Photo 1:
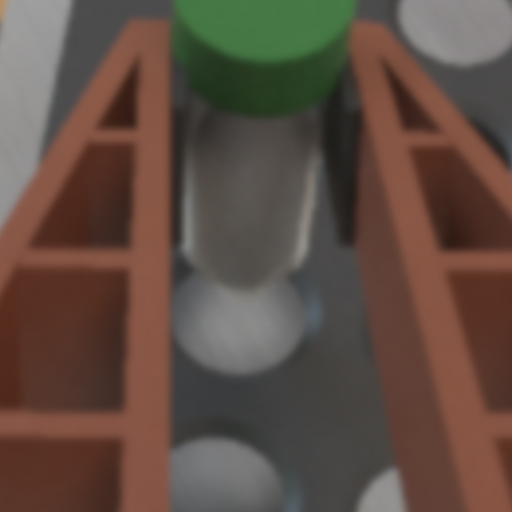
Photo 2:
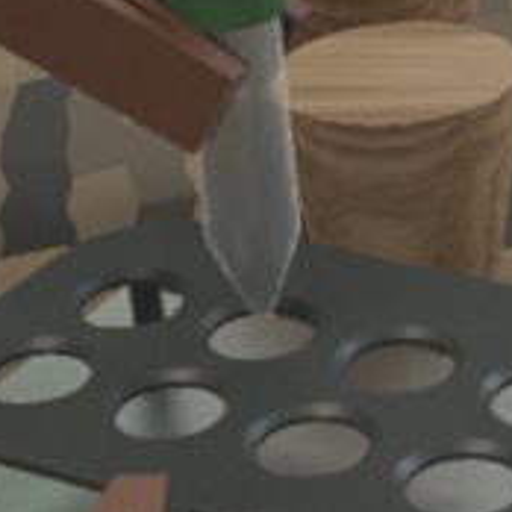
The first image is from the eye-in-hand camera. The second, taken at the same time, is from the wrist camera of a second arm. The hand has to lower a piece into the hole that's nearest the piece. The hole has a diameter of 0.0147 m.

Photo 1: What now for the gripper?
It's lined up and straight, so push it straight in.
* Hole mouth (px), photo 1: (238, 307)
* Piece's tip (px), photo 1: (239, 291)
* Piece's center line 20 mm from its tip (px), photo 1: (248, 189)
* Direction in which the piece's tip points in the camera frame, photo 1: [-0.03, 0.57, 0.82]
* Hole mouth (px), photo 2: (260, 326)
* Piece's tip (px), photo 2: (261, 309)
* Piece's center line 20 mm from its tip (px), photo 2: (246, 175)
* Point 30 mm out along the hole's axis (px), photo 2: (237, 123)
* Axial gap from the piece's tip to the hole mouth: 2.7 mm
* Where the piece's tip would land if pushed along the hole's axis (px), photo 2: (263, 327)
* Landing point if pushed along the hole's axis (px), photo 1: (238, 303)
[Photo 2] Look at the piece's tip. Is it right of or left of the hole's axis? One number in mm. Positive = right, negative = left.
0.4
